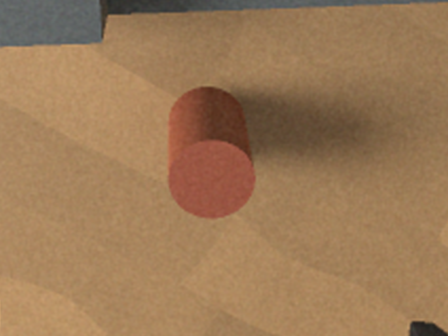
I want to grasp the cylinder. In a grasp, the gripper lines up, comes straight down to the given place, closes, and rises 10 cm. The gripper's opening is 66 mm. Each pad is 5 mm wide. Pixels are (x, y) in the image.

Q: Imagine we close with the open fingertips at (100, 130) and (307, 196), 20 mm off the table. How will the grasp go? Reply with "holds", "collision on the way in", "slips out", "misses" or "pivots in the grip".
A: holds
